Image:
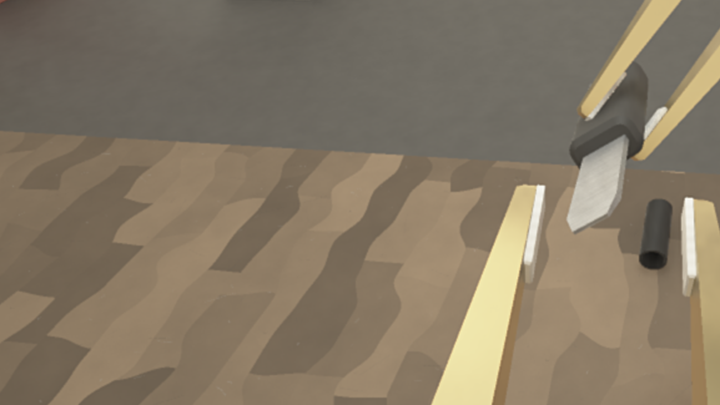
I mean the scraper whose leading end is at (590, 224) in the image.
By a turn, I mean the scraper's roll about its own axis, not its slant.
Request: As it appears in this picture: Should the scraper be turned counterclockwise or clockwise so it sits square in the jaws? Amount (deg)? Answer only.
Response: Counterclockwise, 16.8°
